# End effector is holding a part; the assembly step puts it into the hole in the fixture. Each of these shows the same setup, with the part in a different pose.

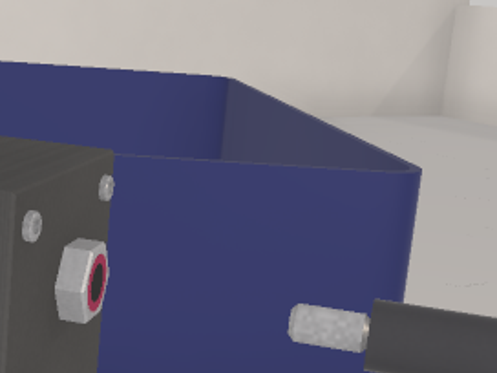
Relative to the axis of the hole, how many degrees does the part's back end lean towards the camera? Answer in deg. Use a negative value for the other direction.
0.0
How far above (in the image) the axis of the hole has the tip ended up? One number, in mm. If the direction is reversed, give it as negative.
-1
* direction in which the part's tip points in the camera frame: [-0.94, -0.14, 0.30]

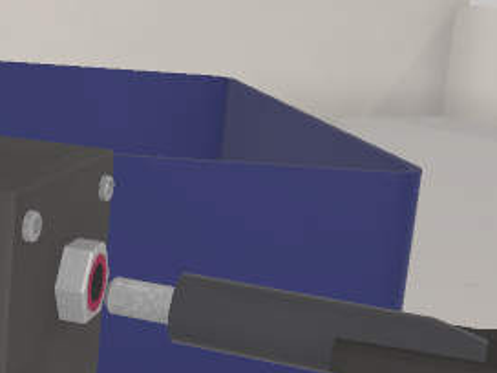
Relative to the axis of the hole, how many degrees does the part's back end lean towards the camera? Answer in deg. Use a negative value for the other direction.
4.0
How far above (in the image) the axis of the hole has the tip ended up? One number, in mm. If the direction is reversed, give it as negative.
-1
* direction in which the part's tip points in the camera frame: [-0.92, -0.15, 0.37]

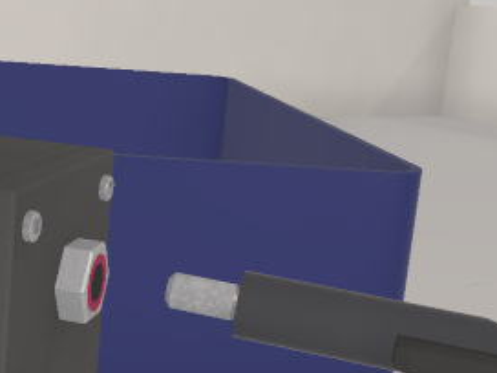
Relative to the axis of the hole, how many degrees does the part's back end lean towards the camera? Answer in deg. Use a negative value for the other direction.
-3.9
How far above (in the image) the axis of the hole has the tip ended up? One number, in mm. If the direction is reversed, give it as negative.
1
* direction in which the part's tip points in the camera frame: [-0.95, -0.18, 0.24]

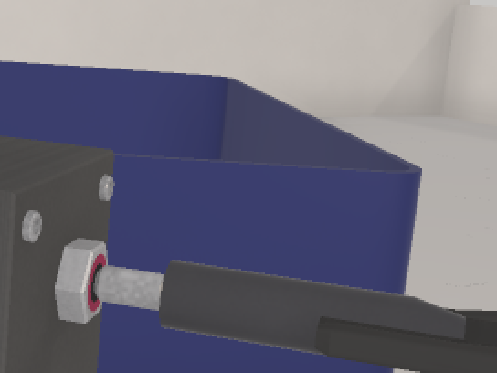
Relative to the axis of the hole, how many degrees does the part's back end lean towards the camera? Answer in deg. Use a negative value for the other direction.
-0.3
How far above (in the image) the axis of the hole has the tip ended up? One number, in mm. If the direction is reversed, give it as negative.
0
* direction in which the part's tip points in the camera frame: [-0.95, -0.14, 0.30]

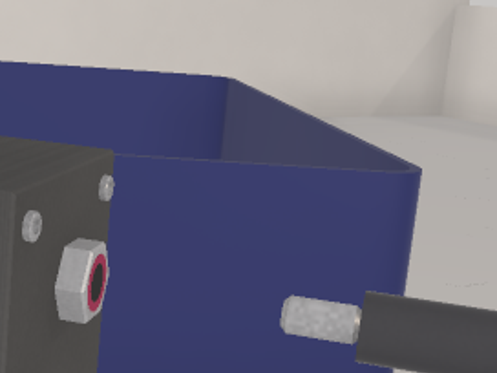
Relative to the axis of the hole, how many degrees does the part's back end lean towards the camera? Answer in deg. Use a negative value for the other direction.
0.0
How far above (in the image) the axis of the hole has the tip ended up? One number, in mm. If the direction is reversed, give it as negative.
0
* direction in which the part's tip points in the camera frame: [-0.94, -0.14, 0.30]

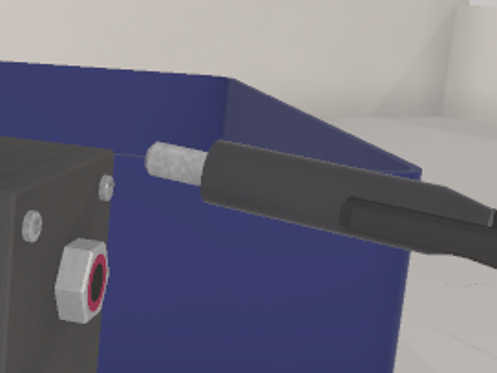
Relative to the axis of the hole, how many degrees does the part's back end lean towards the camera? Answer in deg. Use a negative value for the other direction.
7.9
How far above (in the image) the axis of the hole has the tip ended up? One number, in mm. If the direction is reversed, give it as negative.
21
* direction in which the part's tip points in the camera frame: [-0.88, -0.22, 0.43]

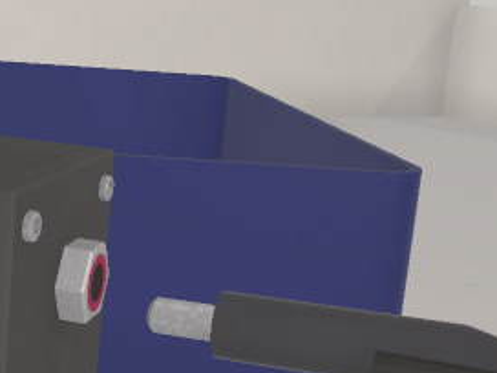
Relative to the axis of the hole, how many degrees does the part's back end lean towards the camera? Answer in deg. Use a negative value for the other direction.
4.9
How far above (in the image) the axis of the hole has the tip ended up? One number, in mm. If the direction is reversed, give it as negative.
-3
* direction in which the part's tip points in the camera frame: [-0.92, -0.11, 0.38]

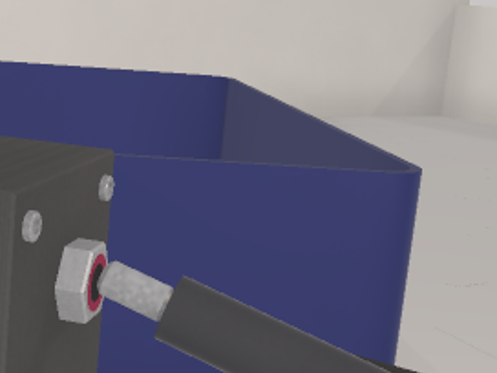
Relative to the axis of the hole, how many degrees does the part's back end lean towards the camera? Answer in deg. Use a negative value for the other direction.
-6.0
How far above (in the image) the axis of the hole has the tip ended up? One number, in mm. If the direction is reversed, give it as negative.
1
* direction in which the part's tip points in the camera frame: [-0.89, -0.41, 0.21]
